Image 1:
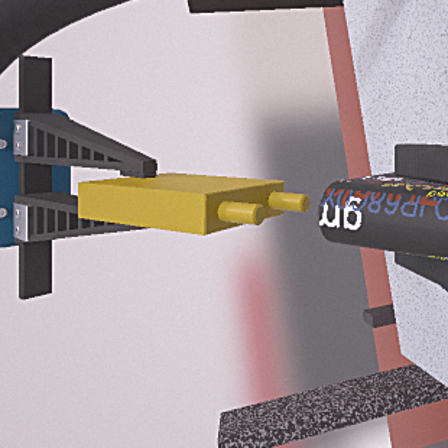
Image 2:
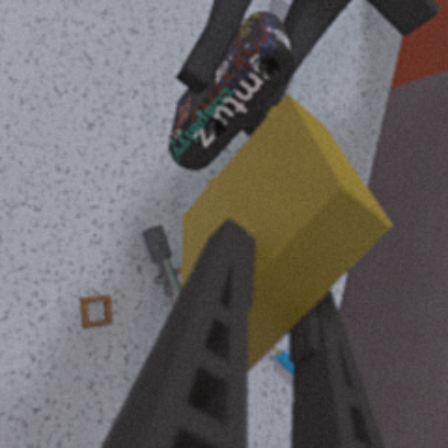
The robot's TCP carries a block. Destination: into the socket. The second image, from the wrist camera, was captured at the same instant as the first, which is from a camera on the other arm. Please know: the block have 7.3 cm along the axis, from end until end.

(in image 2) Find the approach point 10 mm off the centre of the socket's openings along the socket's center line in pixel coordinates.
(241, 110)
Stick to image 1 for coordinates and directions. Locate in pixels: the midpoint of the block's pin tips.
(285, 208)
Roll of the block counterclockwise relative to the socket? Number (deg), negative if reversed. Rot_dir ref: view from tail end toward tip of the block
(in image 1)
0
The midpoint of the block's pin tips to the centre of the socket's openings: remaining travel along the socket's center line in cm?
2.94 cm
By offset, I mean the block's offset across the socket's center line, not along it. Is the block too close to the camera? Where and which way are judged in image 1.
No.
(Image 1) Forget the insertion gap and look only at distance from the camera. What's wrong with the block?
Too far from the camera.
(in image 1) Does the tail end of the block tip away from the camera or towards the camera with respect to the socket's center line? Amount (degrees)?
Towards, 7°
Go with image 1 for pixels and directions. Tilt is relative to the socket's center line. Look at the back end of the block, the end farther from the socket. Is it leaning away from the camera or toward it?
Toward it
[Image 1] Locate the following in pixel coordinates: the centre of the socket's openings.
(357, 205)
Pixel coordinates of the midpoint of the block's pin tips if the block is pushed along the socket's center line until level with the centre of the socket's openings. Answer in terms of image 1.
(362, 217)
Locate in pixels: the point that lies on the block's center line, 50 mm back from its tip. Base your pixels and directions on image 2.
(268, 233)
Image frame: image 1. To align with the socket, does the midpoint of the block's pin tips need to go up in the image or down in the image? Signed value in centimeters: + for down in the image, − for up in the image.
-0.33
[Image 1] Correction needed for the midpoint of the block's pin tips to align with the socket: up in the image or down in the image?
Up
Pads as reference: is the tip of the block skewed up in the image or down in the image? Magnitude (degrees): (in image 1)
Down, 1°
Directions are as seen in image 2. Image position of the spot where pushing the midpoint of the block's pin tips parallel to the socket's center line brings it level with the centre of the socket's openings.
(245, 112)
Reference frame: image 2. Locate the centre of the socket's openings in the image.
(241, 98)
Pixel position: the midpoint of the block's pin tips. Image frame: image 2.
(247, 152)
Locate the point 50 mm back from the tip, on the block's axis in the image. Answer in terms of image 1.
(170, 197)
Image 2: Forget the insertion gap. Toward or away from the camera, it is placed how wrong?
Too far away from the camera
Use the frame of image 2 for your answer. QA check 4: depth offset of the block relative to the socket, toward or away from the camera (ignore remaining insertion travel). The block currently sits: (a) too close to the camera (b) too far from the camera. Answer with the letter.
b
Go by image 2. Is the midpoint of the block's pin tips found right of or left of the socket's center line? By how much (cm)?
Right, 0.10 cm
